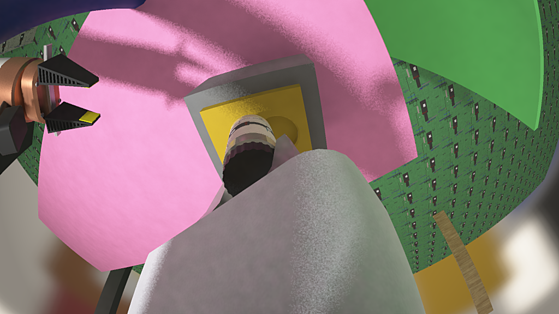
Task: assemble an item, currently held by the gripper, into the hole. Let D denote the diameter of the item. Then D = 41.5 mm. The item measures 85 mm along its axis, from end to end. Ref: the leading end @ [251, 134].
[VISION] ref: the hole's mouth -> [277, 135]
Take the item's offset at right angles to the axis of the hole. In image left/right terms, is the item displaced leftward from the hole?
Yes

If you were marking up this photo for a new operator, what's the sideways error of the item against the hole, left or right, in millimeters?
Left, 27.8 mm

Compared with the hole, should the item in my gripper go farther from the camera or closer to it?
It should go farther from the camera.
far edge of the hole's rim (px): [274, 153]
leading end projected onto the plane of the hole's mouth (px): [254, 122]
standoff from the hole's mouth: 28.7 mm
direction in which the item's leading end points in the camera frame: [-0.15, -0.42, 0.90]
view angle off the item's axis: 18°
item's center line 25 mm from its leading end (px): [251, 143]
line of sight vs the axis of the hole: 28°

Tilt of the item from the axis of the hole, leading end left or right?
left

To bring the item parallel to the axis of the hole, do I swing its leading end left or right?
right

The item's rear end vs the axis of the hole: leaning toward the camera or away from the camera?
toward

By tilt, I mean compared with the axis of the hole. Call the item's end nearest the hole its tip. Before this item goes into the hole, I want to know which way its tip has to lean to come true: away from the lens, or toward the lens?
Toward the lens
